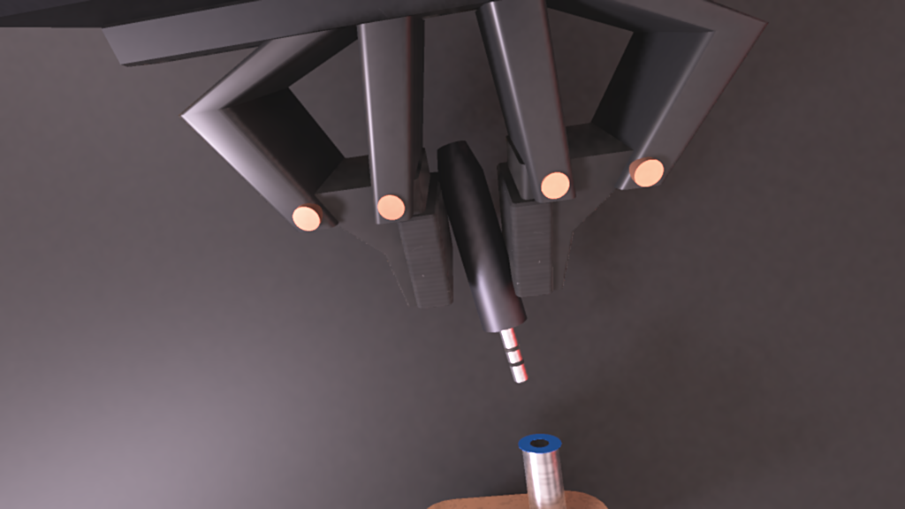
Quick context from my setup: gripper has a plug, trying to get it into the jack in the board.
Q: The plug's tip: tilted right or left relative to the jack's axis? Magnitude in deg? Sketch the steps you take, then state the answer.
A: Tip at (522,380)
50 mm back along its center line: (458,171)
If it were straight, that would be at (495,169)
The difference has a component of 34.2 px left
At about 4.33 px/mm, that's 34.2 / 4.33 = 7.9 mm
Its tail end leans asin(7.9 / 50) = 9° that way, so its tip points right
=> Right, 9°

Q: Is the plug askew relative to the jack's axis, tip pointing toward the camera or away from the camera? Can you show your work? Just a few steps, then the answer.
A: If it were straight, the plug would be seen about 74° from end-on
It's seen about 66° from end-on
Its tail end leans 74 - 66 = 8° toward the camera, so its tip points away from the camera
=> Away

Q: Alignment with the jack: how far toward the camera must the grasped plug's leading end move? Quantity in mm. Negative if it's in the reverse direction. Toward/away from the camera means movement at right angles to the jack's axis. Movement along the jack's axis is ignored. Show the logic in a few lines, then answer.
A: Tip at (522,380), jack at (539,443)
Gap along the axis ≈ 11.2 mm
Pushed straight in, it lands at (528,430)
Its miss has a component of 13.7 px away from the camera
Scale that way ≈ 2.02 px/mm
Offset = 13.7 / 2.02 = 6.8 mm
=> +6.8

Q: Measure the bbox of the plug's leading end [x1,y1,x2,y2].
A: [516, 377, 527, 383]

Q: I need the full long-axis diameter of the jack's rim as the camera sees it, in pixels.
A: 19 px

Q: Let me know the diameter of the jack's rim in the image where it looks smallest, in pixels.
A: 9 px

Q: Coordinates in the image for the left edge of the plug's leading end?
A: (516,381)

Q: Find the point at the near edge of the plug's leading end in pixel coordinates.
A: (522,382)

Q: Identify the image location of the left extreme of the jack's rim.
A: (530,443)

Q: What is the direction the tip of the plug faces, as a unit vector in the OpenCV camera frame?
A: [0.29, 0.95, 0.06]

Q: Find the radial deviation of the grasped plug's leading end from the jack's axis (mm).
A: 7.1 mm
